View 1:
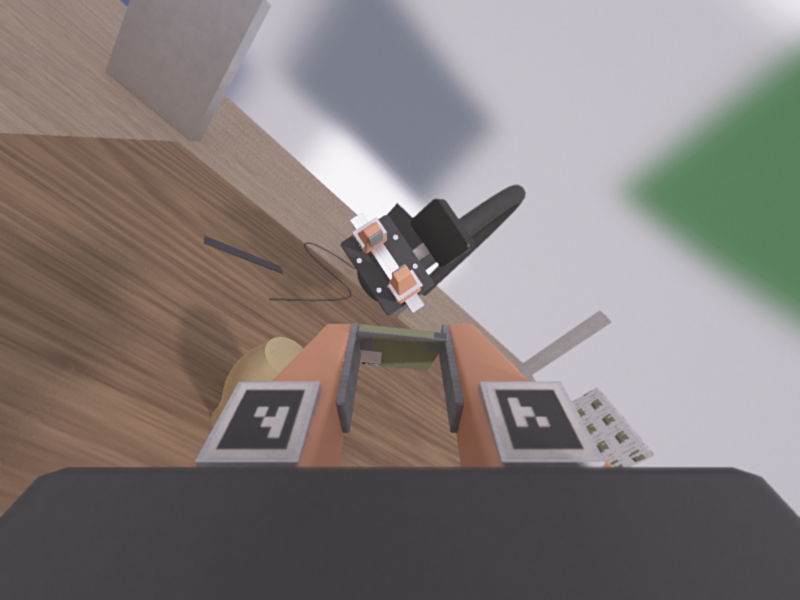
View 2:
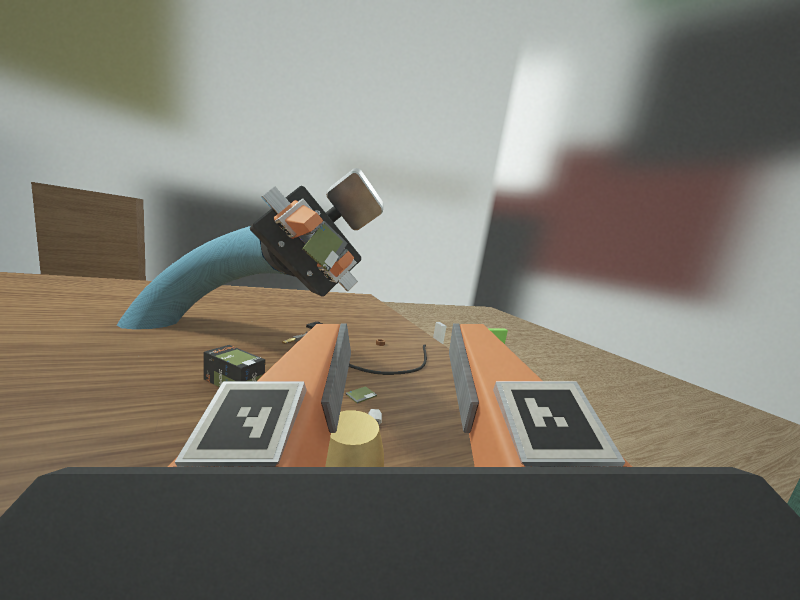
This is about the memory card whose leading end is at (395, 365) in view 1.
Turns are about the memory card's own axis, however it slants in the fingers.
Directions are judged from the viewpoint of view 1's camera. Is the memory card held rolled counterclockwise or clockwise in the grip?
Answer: clockwise
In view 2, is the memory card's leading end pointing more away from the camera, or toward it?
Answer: toward
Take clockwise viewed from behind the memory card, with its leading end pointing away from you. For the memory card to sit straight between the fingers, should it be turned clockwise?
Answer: no
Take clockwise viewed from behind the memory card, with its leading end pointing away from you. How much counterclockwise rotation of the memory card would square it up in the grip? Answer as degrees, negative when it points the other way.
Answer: 4
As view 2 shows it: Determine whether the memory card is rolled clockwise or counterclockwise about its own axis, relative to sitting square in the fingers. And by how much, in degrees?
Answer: 4 deg counterclockwise
